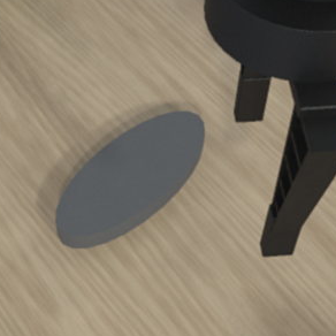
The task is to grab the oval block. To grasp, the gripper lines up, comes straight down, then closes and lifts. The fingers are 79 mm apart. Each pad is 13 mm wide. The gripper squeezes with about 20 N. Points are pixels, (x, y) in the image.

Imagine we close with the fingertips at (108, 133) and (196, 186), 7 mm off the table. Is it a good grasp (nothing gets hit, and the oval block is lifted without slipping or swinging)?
Yes.
